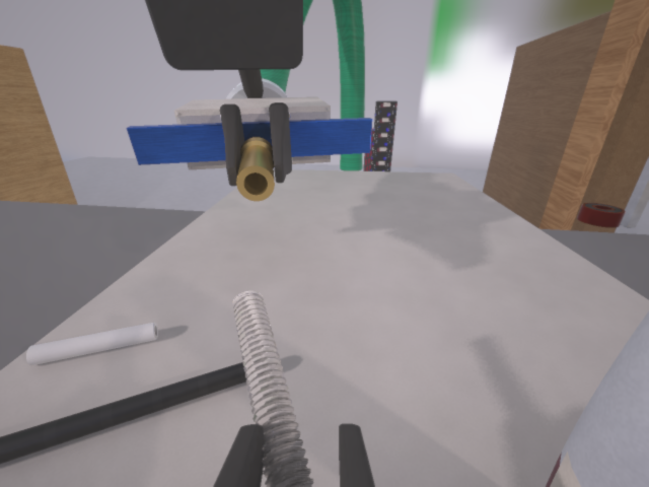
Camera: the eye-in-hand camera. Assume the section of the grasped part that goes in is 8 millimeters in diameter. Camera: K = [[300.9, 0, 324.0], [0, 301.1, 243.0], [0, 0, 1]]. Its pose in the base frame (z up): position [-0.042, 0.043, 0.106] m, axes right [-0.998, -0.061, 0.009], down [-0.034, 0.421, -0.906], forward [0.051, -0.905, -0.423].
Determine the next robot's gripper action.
Swing the grasped part's rear end 12° left and 7° closer to the camera, pivoting on its leading end. Shift the grasped part 13.4 mm closer to the camera. Then guide it straight in.
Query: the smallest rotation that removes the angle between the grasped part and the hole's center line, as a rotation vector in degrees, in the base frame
[9, 1, -11]
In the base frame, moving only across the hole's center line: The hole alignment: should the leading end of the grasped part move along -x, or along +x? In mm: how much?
2.3 mm -x
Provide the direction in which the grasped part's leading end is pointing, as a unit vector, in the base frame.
[0.41, -0.88, 0.26]
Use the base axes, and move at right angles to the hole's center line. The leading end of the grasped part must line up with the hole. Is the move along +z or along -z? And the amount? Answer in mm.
13.1 mm +z
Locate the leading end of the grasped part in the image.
(247, 300)
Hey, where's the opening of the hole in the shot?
(255, 184)
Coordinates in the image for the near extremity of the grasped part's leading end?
(248, 290)
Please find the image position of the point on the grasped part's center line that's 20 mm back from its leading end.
(263, 370)
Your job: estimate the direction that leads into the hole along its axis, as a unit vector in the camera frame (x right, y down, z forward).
[-0.17, -0.51, 0.84]
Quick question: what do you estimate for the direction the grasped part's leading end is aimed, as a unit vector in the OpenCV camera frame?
[-0.35, -0.61, 0.71]
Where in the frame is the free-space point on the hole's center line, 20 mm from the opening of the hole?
(254, 205)
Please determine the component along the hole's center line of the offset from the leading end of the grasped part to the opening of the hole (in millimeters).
51.1
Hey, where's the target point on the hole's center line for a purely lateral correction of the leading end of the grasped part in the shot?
(250, 258)
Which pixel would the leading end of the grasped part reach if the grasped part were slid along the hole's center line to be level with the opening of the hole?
(253, 215)
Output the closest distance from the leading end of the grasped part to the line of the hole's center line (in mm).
13.4
